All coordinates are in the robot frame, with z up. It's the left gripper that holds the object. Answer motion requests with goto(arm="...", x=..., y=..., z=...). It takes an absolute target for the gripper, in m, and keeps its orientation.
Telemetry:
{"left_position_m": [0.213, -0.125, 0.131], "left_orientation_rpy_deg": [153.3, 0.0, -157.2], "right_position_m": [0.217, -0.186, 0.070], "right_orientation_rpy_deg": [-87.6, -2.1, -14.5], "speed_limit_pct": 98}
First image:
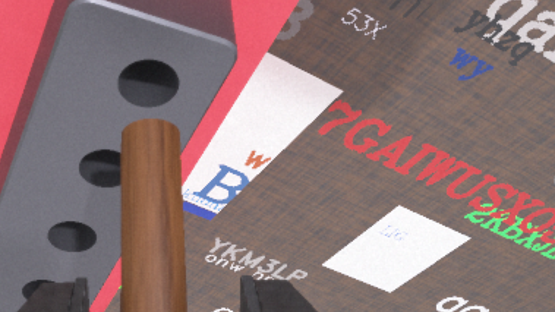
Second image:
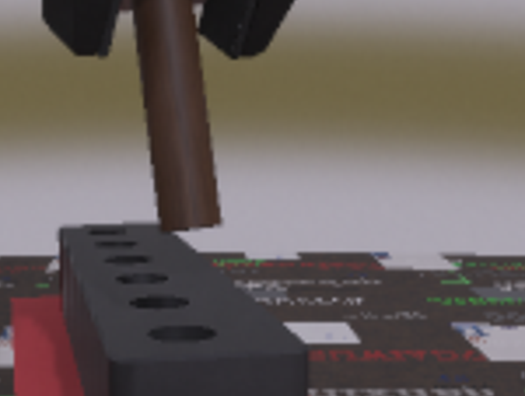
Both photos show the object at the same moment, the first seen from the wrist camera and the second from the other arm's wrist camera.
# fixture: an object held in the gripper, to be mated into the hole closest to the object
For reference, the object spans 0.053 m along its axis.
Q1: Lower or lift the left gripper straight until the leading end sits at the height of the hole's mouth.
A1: goto(arm="left", x=0.213, y=-0.125, z=0.113)
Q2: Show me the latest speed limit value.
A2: 98%
